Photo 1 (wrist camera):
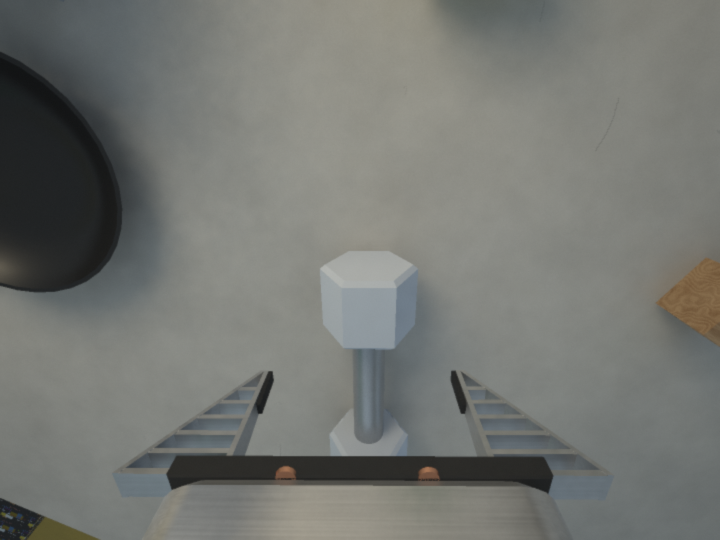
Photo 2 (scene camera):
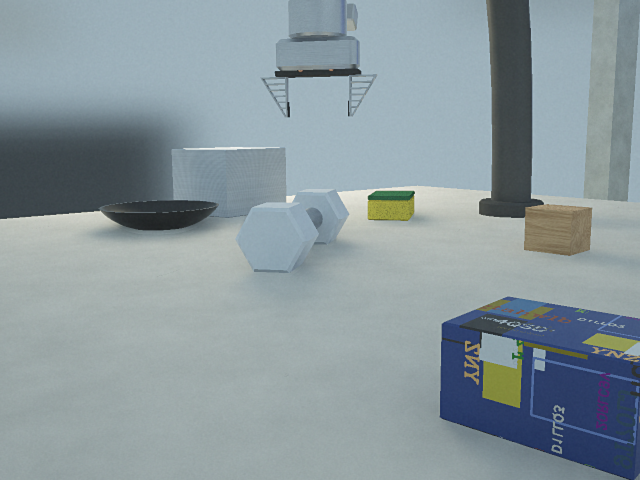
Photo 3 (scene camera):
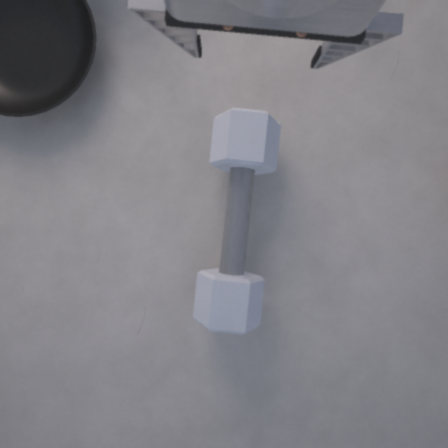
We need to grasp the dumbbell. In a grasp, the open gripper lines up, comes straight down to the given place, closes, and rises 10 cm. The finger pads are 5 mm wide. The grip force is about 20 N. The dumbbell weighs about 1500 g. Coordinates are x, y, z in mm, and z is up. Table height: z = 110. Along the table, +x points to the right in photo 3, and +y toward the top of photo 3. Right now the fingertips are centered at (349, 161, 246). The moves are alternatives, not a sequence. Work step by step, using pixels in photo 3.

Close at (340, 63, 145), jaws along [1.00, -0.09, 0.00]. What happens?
Open fingertips: (200, 217) and (271, 224)
Their height above the table: 35 mm
Way in: clear.
The fingers overlap it by 5 mm from their tips.
They meet a corner or a slope.
That's too steep for friction to hold.
Answer: It slips out of the fingers as they lift.

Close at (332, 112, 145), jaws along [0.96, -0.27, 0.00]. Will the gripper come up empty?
Open fingertips: (192, 159) and (261, 178)
Their height above the table: 35 mm
Way in: clear.
The fingers overlap it by 18 mm from their tips.
They meet a corner or a slope.
That's too steep for friction to hold.
Answer: Yes
